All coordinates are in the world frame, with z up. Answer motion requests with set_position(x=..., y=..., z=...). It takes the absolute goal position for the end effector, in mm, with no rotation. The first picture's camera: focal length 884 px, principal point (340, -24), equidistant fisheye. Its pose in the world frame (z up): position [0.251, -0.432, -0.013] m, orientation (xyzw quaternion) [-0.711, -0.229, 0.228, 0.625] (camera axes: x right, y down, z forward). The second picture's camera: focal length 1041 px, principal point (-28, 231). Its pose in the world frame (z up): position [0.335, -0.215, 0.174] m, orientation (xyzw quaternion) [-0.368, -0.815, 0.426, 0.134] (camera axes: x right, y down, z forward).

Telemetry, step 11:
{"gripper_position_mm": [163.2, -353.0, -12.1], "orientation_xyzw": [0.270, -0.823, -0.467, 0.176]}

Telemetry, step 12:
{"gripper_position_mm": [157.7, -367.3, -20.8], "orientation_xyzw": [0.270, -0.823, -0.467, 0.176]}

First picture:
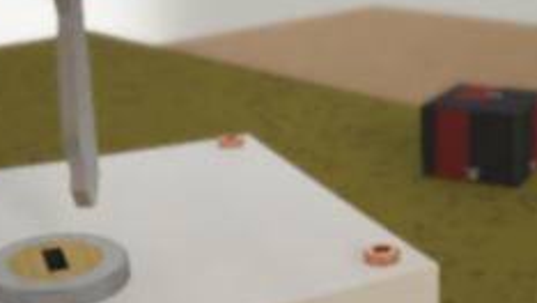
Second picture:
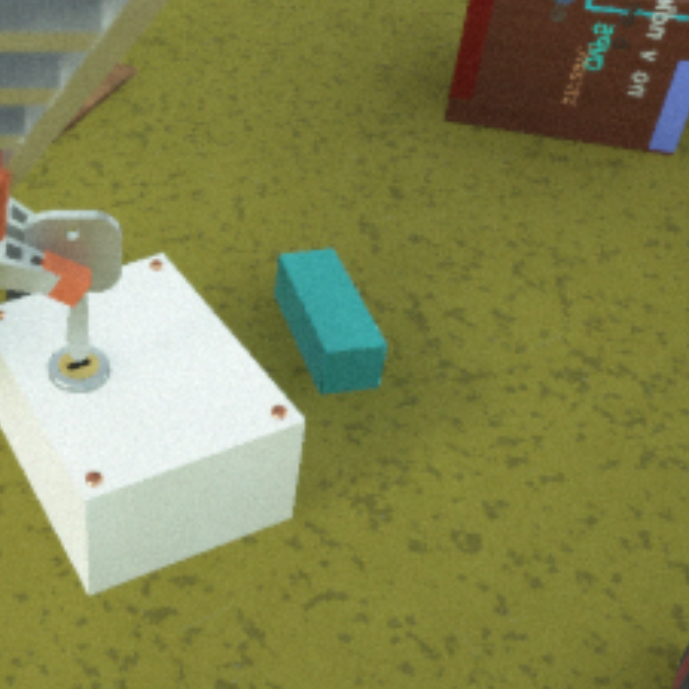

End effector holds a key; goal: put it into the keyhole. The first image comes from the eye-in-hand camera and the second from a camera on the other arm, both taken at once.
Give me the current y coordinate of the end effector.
-367.3 mm

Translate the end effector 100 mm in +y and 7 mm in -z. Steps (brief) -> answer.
Now at [157.7, -367.3, -20.8]
Move by [0.0, 100.0, -7.0]
x: 157.7 + 0.0 = 157.7
y: -367.3 + 100.0 = -267.3
z: -20.8 - 7.0 = -27.8
Answer: set_position(x=157.7, y=-267.3, z=-27.8)

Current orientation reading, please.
[0.270, -0.823, -0.467, 0.176]
